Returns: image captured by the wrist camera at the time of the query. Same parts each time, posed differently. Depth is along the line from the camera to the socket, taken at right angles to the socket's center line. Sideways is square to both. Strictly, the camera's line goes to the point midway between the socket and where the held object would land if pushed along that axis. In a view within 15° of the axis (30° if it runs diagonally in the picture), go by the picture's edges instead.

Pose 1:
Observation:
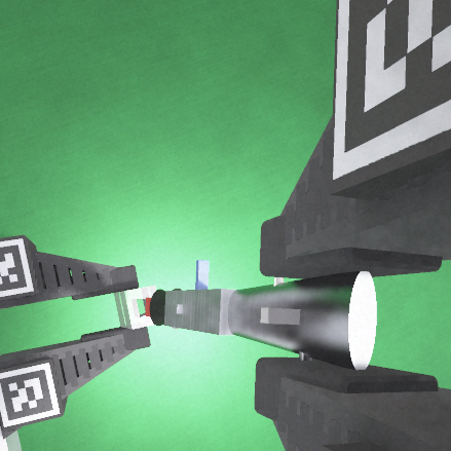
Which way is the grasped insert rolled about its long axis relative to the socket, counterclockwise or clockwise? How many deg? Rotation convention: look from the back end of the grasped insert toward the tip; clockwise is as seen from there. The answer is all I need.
clockwise, 14°
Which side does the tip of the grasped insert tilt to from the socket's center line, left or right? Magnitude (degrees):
left, 4°
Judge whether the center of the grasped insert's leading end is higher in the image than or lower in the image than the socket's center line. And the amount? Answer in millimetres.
0.0 mm
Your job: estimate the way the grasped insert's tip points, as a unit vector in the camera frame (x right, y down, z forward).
[-0.43, -0.01, 0.90]
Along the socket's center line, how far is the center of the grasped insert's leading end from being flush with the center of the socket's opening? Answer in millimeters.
Hard to tell from nearly end-on: about 8 to 24 mm. A side view would settle it.

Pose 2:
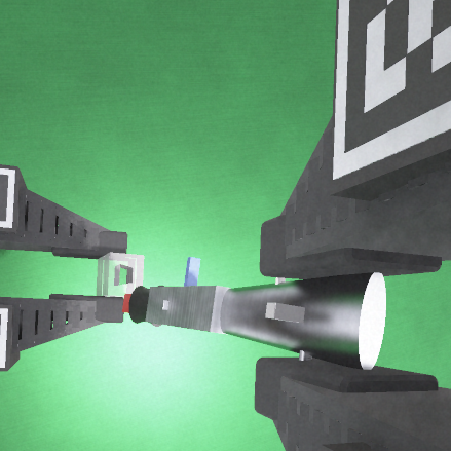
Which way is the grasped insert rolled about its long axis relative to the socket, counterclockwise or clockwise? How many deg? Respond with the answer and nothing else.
clockwise, 5°
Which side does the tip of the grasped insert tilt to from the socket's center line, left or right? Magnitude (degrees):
left, 7°
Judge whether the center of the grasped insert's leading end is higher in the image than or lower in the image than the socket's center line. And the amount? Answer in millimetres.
lower, 7.7 mm
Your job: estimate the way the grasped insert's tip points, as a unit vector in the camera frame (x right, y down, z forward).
[-0.50, -0.02, 0.86]
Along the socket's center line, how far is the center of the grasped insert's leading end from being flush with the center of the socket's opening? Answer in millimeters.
Hard to tell from nearly end-on: about 0 to 13 mm. A side view would settle it.

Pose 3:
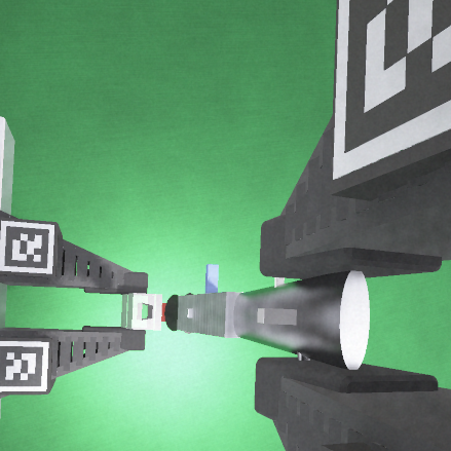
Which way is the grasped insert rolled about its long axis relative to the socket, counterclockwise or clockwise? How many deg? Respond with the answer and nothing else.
0°
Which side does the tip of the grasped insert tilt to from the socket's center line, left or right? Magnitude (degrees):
0°
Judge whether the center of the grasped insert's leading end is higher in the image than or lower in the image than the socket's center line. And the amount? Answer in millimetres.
0.0 mm
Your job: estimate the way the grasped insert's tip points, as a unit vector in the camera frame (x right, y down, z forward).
[-0.37, 0.01, 0.93]
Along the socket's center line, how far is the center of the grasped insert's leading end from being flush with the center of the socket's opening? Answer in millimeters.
Hard to tell from nearly end-on: about 18 to 35 mm. A side view would settle it.

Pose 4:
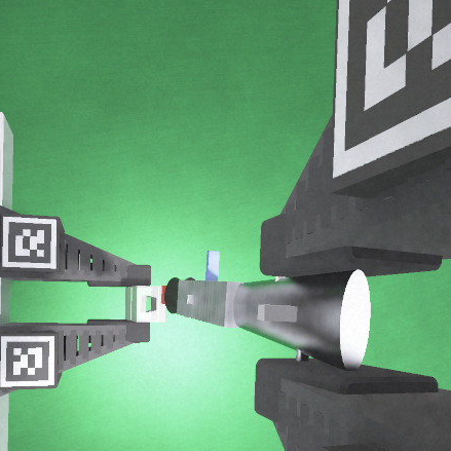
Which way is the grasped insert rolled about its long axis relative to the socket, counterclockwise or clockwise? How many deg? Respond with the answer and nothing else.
clockwise, 2°
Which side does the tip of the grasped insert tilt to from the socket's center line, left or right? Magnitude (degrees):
0°
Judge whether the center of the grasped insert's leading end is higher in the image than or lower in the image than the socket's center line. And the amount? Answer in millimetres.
higher, 2.8 mm
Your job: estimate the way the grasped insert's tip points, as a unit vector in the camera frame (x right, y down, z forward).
[-0.37, -0.05, 0.93]
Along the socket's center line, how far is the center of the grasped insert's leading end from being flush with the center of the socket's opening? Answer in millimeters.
Hard to tell from nearly end-on: about 18 to 35 mm. A side view would settle it.

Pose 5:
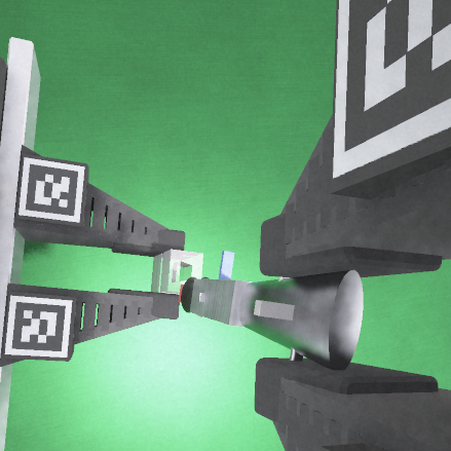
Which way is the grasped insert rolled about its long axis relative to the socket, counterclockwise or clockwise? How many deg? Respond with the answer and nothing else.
clockwise, 3°
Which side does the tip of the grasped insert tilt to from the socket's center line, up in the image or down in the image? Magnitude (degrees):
up, 3°
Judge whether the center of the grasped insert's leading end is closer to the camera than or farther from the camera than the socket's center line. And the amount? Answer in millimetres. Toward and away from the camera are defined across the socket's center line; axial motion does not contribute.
closer, 1.9 mm
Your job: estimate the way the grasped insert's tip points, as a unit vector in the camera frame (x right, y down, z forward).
[-0.30, -0.05, 0.95]
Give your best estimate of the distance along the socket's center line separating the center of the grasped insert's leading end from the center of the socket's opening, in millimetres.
1.5 mm

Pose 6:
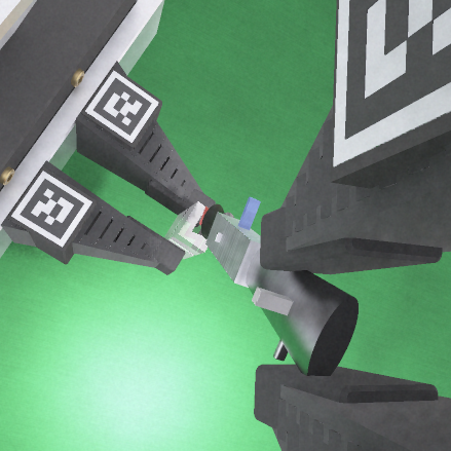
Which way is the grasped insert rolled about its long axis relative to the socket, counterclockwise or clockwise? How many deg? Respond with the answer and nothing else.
counterclockwise, 16°
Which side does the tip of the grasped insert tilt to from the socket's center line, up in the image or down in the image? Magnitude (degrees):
up, 13°
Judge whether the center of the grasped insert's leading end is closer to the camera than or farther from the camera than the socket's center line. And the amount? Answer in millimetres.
closer, 1.0 mm
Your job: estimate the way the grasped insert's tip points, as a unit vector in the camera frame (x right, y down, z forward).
[-0.21, -0.32, 0.92]
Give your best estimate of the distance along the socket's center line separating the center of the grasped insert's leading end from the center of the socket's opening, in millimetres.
10.4 mm

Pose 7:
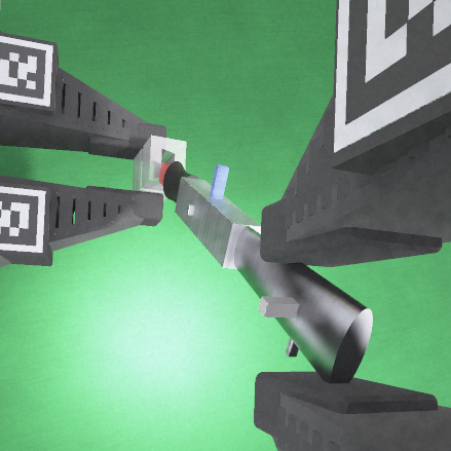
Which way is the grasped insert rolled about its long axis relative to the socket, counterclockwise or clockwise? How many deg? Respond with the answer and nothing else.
0°
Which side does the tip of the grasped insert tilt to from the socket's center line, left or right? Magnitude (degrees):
left, 1°
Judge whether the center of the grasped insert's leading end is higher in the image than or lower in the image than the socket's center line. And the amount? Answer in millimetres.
lower, 3.5 mm
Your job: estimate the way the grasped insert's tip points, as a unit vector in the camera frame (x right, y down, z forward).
[-0.36, -0.45, 0.82]
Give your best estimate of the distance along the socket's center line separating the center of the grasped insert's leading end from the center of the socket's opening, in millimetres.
1.2 mm

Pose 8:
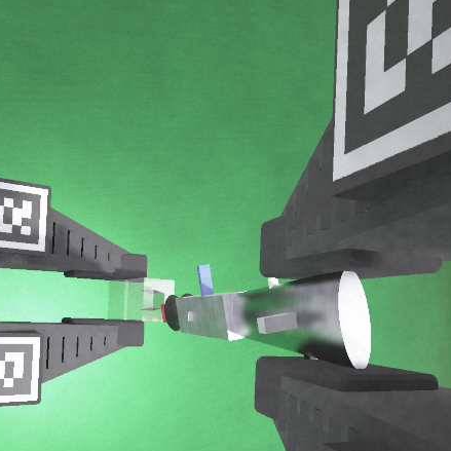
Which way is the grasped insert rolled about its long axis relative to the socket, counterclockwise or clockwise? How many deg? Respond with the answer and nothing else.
counterclockwise, 11°
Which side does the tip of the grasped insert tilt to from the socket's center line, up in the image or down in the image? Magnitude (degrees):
0°
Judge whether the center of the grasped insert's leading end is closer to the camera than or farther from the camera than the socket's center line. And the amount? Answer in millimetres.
farther, 1.8 mm
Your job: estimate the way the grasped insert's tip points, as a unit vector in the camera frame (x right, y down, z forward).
[-0.37, 0.01, 0.93]
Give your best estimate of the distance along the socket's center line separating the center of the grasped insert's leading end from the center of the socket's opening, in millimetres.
1.1 mm
